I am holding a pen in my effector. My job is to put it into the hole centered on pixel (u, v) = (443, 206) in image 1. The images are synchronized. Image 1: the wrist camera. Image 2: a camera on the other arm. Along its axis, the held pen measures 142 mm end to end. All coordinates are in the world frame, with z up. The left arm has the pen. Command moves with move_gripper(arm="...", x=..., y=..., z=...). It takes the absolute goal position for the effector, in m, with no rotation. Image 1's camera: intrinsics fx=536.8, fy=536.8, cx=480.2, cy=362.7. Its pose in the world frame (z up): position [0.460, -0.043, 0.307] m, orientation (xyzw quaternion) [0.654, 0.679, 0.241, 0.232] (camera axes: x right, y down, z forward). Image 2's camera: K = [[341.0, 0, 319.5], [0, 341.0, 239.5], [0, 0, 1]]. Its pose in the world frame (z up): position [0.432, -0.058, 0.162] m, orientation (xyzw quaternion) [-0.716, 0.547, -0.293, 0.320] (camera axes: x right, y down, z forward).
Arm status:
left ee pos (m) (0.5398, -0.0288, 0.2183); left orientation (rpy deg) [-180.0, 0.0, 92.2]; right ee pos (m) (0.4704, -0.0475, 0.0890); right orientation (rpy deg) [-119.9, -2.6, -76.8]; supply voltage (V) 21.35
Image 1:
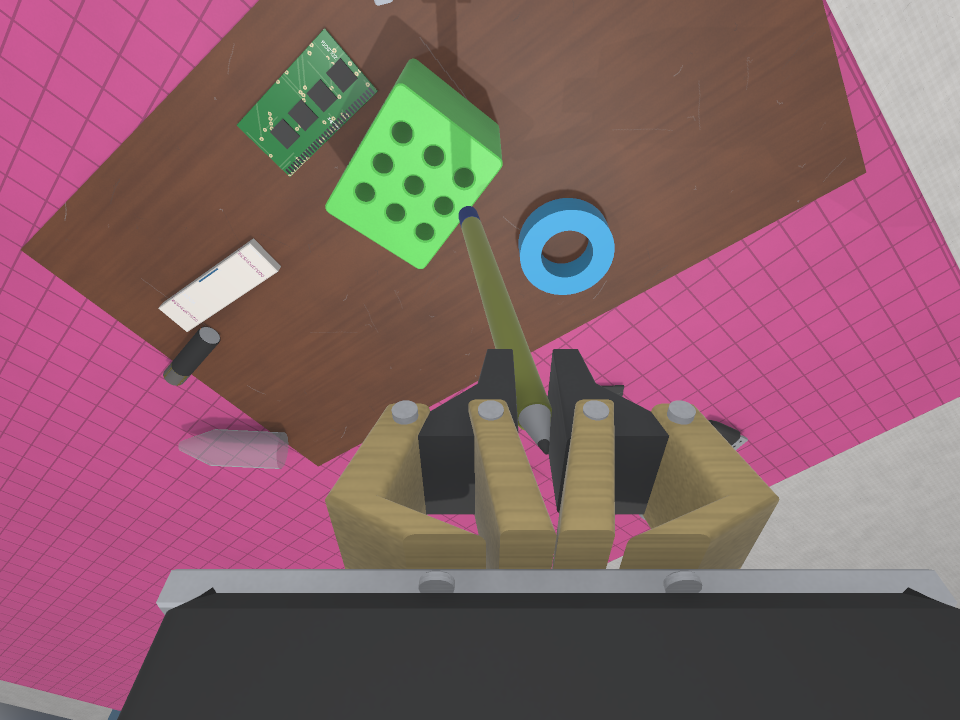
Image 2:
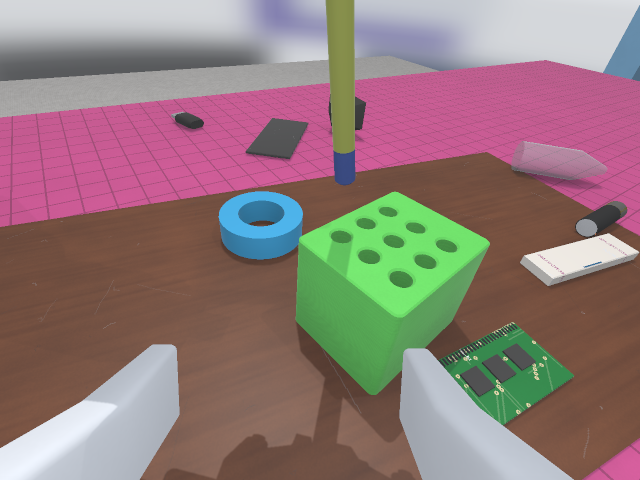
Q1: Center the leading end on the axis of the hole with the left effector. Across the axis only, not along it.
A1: move_gripper(arm="left", x=0.5457, y=-0.0400, z=0.2183)
